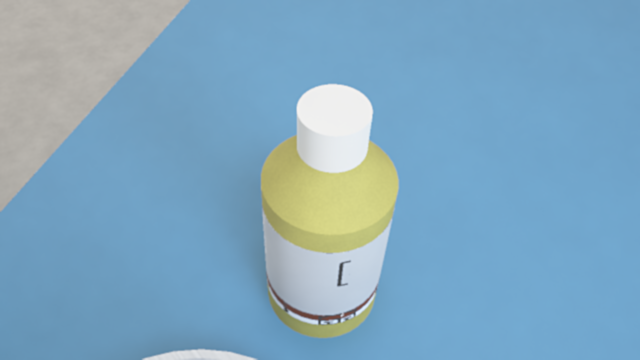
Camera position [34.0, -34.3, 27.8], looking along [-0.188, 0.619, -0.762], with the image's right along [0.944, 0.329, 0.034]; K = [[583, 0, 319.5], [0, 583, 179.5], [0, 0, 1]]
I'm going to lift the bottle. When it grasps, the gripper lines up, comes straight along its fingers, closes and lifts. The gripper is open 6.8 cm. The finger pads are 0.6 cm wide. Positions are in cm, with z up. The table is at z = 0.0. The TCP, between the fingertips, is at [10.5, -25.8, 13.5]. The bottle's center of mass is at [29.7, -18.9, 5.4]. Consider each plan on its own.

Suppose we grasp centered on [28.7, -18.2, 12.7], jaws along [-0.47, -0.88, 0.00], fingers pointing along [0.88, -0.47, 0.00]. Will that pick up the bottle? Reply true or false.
false

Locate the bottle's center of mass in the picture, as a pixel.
[326, 229]

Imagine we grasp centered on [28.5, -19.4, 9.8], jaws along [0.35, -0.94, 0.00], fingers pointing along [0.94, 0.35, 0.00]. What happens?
It slips out of the fingers as they lift.
